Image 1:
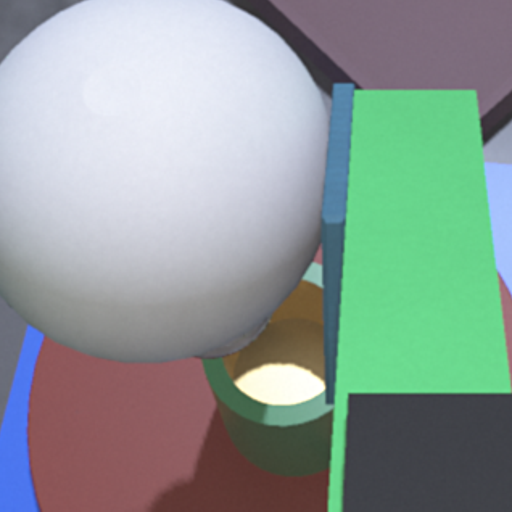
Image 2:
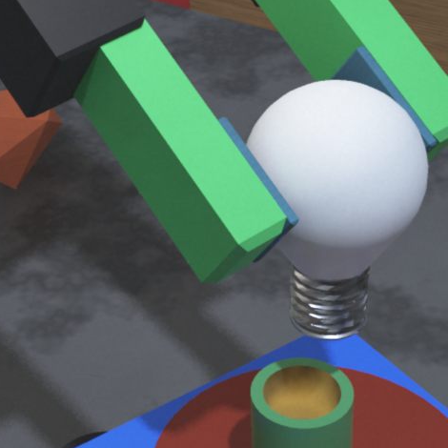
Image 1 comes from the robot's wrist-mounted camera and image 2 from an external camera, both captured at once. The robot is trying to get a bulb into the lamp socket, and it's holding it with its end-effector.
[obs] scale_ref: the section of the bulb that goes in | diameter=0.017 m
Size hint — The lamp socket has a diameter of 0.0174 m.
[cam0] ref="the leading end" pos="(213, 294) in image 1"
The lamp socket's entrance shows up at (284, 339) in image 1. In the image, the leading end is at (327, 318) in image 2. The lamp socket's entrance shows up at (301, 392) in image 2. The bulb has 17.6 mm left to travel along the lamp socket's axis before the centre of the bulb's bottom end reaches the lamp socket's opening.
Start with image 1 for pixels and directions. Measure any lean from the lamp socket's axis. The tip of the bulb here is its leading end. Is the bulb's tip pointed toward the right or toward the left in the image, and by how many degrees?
Toward the right, 3°

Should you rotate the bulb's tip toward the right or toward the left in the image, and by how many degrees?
Toward the left, 3°
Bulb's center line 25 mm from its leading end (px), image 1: (177, 221)
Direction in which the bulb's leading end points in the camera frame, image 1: [0.05, 0.55, 0.84]
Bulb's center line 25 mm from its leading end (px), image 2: (331, 225)
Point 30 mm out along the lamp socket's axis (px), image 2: (302, 291)
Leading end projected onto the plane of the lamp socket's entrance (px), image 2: (326, 376)
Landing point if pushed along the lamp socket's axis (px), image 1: (227, 339)

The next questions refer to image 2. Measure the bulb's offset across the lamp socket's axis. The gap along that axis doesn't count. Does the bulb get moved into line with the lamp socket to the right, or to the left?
left

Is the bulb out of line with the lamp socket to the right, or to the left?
right
